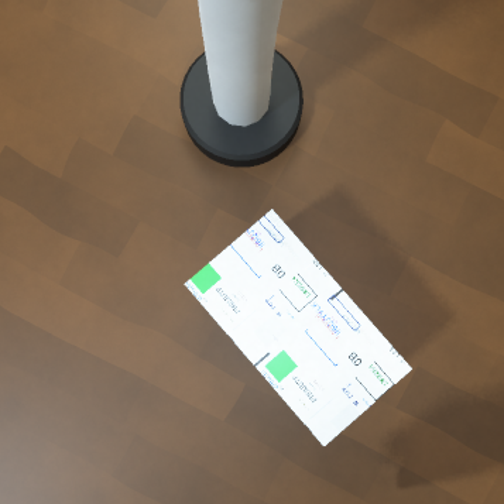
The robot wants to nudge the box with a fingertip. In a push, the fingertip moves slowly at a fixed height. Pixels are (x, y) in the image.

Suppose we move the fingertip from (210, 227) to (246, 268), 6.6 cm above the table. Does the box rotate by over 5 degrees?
No.
